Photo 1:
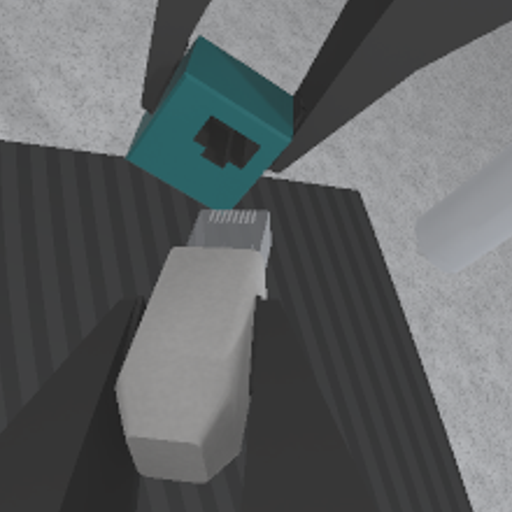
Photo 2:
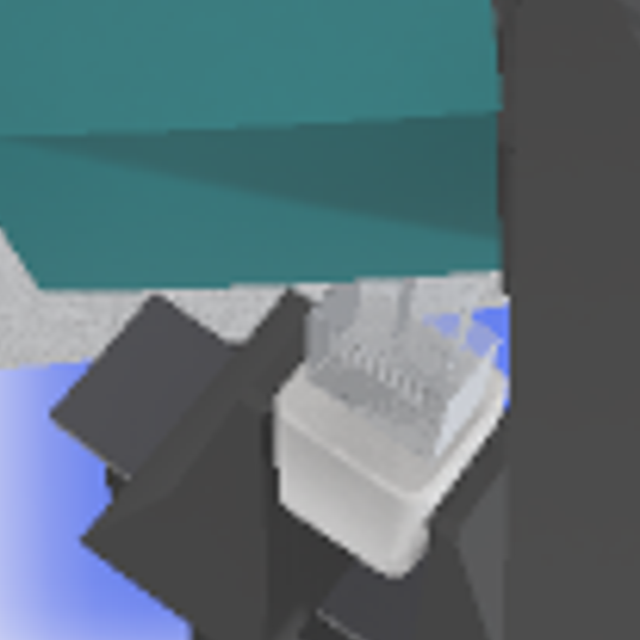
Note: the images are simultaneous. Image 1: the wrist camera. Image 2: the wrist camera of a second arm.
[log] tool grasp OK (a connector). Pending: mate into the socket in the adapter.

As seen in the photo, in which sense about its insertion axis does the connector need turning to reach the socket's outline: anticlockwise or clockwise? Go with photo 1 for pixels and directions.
clockwise
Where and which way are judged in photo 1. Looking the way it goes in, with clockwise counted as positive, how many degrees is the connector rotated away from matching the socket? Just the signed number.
-39
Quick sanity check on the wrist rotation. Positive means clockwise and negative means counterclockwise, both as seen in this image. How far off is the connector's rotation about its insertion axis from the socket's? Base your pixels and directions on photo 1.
-39°
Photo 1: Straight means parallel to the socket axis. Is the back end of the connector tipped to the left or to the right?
left
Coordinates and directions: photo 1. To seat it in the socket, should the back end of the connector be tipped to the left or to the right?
right
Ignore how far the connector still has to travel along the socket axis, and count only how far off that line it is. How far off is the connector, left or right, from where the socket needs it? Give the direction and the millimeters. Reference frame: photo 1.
4 mm right
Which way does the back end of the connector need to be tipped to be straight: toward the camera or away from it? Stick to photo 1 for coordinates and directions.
The back end needs to be tipped away from the camera.
